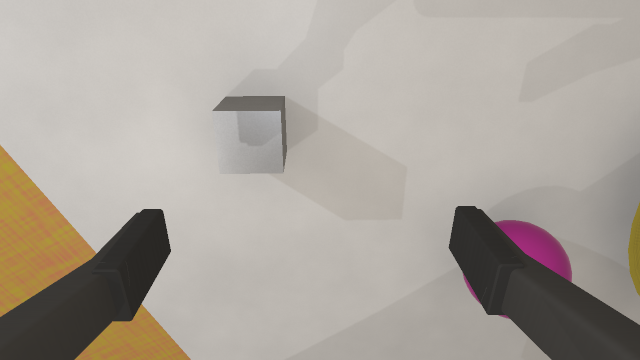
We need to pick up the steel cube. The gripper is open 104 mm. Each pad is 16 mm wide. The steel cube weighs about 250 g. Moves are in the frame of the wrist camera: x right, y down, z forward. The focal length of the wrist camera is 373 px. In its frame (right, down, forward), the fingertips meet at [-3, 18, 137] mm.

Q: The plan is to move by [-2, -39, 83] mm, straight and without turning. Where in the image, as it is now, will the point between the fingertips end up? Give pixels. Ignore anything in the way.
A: [310, 145]

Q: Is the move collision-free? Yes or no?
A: No

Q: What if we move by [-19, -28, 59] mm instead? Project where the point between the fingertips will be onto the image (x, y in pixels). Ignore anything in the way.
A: [276, 161]

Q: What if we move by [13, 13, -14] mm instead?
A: [349, 275]
